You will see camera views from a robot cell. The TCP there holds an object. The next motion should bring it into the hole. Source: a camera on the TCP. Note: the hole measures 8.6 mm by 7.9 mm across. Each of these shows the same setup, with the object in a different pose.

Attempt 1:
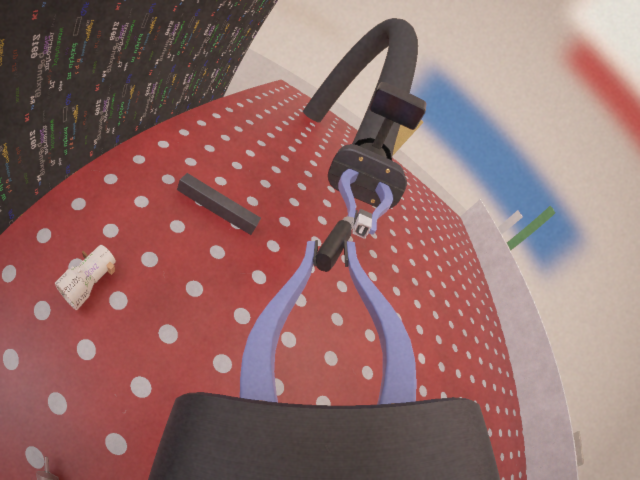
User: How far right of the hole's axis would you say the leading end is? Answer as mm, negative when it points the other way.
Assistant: -10.4

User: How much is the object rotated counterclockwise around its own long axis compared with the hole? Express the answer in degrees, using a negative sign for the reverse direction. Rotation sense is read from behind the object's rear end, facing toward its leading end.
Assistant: 20.2

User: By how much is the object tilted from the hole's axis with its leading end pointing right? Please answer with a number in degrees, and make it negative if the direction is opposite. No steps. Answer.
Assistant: 9.9
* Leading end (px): x=349, y=221
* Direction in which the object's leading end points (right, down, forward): [0.36, -0.50, 0.79]

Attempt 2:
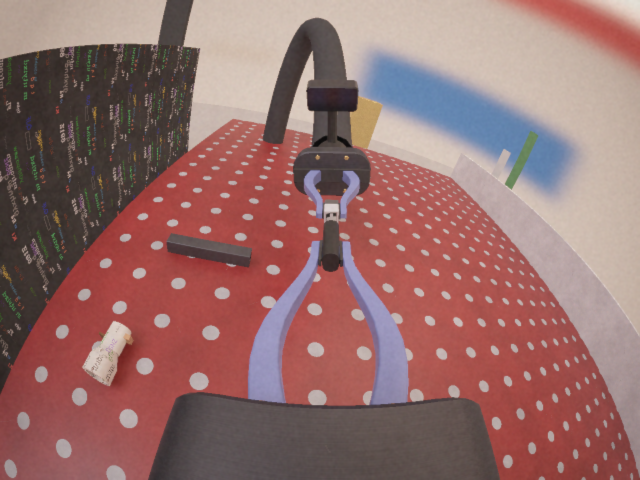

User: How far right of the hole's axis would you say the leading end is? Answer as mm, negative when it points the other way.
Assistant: 0.0

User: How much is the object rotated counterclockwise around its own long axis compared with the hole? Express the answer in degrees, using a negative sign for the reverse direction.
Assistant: 0.0

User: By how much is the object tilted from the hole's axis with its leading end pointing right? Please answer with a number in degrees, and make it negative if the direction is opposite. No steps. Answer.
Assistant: 0.0
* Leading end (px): x=331, y=221
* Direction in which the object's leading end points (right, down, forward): [0.03, -0.50, 0.86]

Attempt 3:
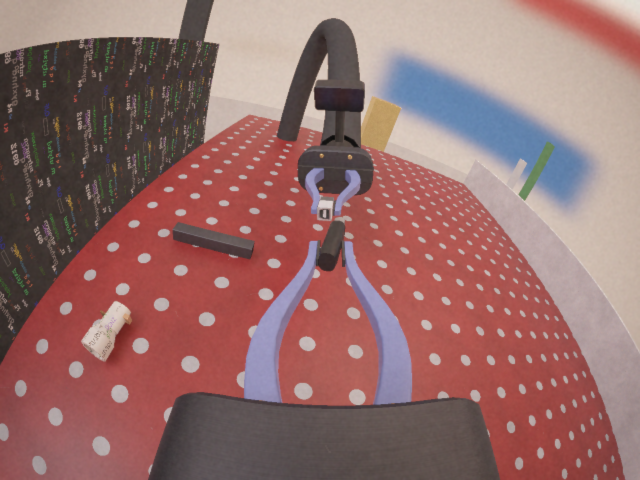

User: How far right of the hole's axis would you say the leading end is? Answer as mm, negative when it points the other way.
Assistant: 12.8

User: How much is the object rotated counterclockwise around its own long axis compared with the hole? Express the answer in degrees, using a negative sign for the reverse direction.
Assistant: 1.5

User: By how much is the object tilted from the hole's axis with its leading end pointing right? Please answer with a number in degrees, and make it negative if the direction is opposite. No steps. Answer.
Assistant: 5.3
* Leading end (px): x=340, y=221
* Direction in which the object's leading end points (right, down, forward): [0.20, -0.49, 0.85]

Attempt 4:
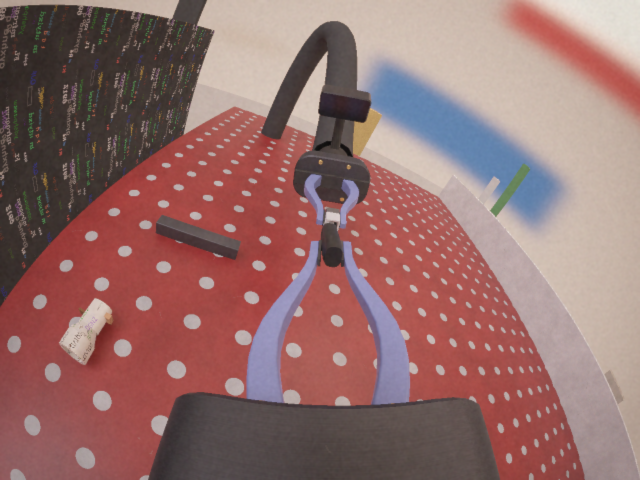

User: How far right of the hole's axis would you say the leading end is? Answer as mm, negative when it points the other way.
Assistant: -3.2

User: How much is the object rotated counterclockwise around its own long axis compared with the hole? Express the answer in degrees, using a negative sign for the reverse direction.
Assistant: -2.4

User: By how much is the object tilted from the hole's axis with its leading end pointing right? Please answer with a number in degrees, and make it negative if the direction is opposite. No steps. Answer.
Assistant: -4.4
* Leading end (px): x=327, y=227
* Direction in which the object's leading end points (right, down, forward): [-0.05, -0.36, 0.93]

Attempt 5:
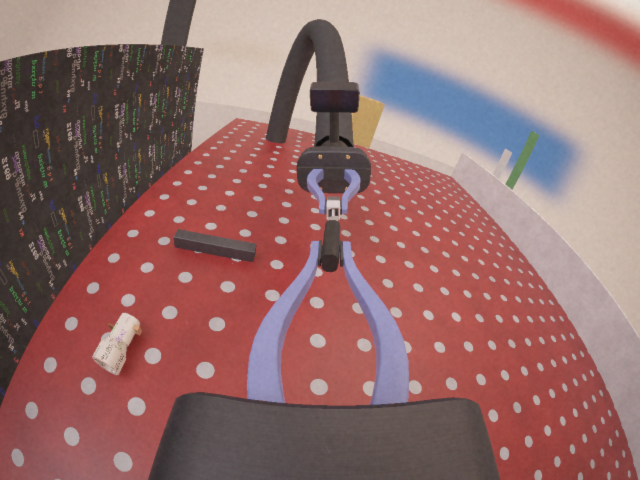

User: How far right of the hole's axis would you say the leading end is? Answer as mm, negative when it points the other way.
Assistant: 0.2

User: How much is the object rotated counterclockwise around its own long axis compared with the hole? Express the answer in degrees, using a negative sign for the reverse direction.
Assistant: 0.0

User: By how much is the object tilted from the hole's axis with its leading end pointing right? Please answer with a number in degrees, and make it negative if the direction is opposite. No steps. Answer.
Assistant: 1.8
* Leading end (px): x=333, y=220
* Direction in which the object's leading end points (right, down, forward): [0.07, -0.52, 0.85]

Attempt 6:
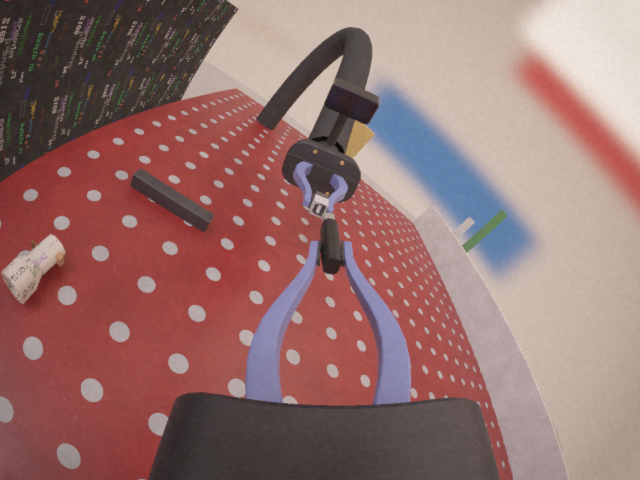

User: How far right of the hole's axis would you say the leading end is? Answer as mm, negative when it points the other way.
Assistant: 7.1

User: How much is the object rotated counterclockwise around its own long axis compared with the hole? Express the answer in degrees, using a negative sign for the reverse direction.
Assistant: 7.9

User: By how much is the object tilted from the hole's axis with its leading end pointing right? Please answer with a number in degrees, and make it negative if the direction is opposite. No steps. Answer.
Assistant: -3.2
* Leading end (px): x=328, y=217
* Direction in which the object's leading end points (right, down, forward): [-0.03, -0.60, 0.80]

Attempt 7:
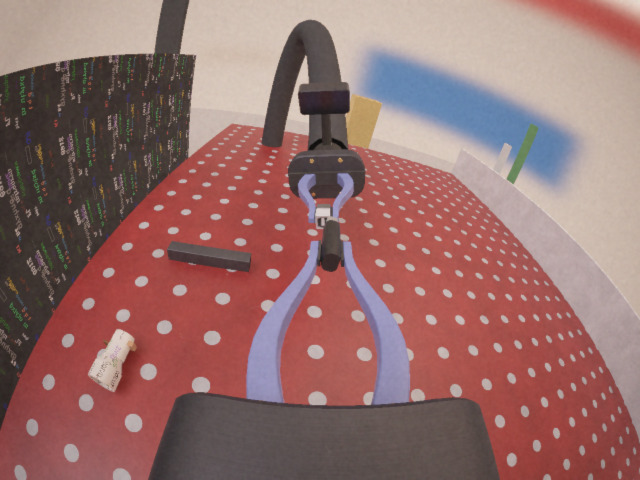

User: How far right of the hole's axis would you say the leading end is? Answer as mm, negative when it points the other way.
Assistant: 6.4

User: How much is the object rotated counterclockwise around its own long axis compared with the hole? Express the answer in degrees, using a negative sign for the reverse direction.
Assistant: -18.1

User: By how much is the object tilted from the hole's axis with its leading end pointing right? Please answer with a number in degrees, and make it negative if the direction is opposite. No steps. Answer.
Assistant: 0.0
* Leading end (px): x=331, y=221
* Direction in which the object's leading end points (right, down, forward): [0.03, -0.50, 0.86]

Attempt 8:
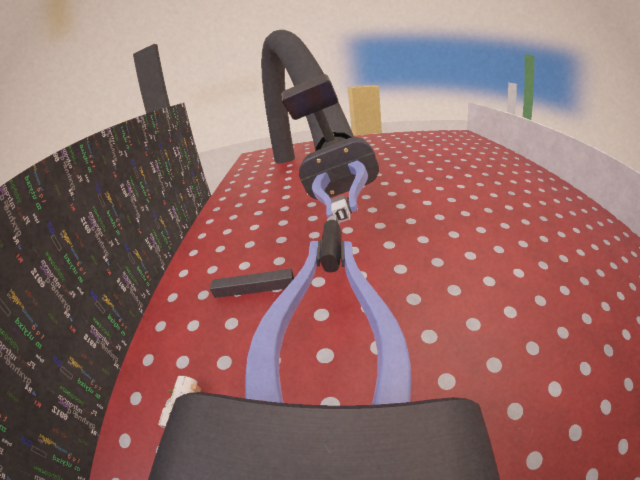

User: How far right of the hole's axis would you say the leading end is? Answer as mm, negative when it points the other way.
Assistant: -6.0

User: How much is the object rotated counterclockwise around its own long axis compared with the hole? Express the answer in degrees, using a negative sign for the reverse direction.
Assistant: -1.7

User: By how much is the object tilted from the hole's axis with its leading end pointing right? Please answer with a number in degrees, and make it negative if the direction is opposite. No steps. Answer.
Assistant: 2.3
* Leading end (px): x=333, y=220
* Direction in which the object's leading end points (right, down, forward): [0.07, -0.52, 0.85]
